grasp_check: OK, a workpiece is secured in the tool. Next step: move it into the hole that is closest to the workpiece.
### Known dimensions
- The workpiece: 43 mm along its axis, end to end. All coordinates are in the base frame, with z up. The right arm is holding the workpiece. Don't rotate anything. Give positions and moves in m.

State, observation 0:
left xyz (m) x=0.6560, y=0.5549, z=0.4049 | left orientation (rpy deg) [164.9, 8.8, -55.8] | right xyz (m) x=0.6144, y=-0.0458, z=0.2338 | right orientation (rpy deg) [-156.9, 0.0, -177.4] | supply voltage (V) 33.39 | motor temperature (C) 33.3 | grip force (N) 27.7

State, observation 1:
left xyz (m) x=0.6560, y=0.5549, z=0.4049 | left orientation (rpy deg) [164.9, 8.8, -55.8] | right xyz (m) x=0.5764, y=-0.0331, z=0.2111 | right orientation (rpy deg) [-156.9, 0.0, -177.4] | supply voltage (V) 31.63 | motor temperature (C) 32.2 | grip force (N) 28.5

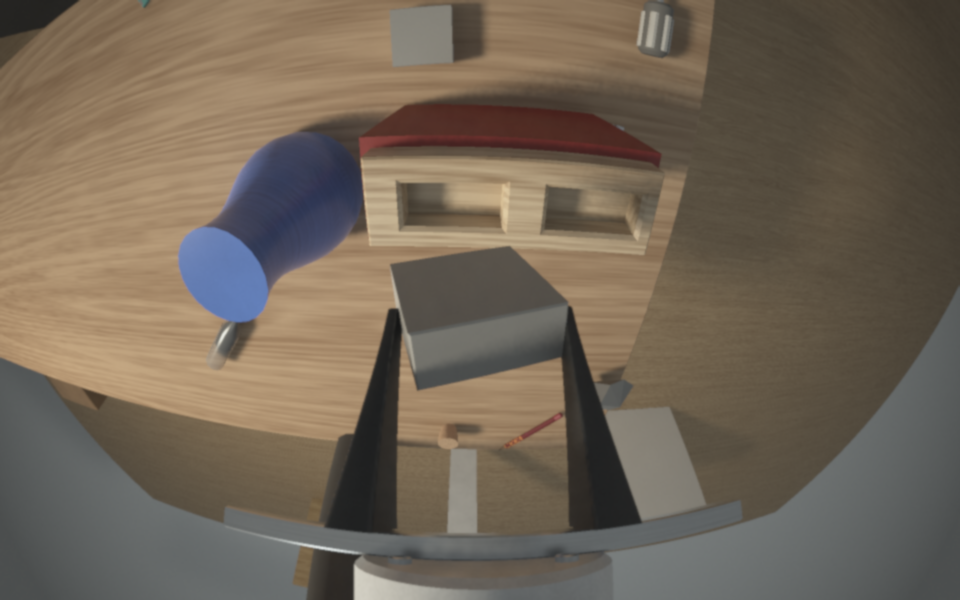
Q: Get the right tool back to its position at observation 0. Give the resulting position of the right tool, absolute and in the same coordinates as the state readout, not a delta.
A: x=0.6144, y=-0.0458, z=0.2338
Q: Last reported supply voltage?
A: 31.63 V
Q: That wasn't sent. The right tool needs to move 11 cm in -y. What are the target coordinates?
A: x=0.5764, y=-0.1431, z=0.2111
